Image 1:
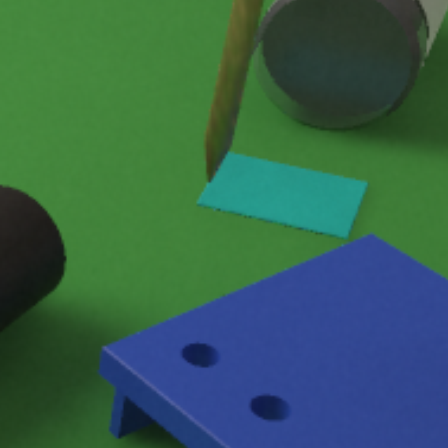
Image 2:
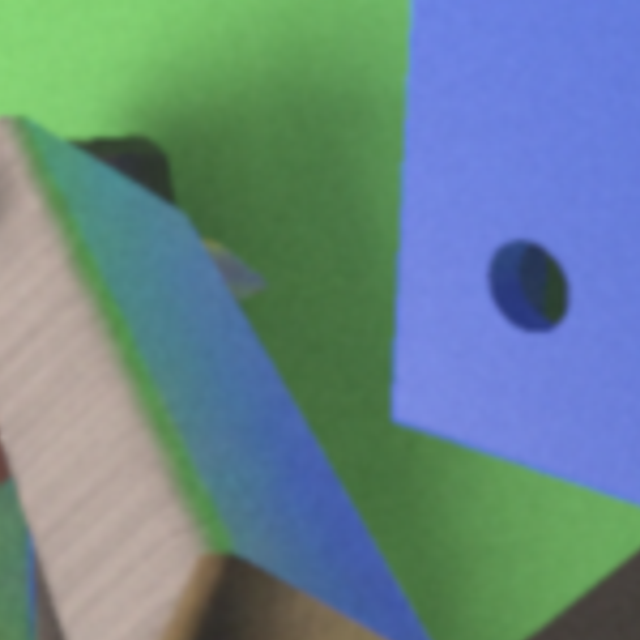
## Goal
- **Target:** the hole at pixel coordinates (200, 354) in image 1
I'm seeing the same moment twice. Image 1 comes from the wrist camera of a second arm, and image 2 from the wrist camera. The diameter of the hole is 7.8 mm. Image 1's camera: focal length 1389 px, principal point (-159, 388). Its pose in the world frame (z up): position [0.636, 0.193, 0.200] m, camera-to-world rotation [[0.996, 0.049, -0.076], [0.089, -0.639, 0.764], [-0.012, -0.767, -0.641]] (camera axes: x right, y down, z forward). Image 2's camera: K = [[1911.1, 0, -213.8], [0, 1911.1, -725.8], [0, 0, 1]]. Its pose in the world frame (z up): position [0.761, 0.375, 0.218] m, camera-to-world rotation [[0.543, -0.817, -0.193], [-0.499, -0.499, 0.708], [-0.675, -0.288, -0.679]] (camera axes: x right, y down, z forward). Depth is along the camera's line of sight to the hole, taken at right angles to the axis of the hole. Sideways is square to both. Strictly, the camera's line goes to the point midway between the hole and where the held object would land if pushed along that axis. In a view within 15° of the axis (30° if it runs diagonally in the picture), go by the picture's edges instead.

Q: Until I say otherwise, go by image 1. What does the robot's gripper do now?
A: Tilt the held pin's rear end 8° nearer to the camera, pivoting on its tip. Move the held pin 4.6 mm to the right and 5.1 mm nearer to the camera. Then push it straight in.
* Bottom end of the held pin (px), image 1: (209, 181)
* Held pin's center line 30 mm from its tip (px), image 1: (243, 26)
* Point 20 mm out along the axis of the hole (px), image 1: (216, 274)
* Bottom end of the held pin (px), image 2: (262, 284)
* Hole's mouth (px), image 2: (528, 286)
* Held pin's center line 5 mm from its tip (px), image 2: (228, 279)
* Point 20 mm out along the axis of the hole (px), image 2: (432, 302)
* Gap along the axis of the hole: 37.0 mm
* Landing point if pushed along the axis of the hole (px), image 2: (458, 256)
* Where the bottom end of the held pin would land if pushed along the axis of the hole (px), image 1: (181, 336)
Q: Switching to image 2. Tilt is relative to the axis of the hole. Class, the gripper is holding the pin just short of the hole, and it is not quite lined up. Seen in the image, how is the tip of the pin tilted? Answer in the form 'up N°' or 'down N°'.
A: down 8°
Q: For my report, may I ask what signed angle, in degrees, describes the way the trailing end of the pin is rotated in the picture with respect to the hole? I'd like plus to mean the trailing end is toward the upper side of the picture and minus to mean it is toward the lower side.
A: +8°
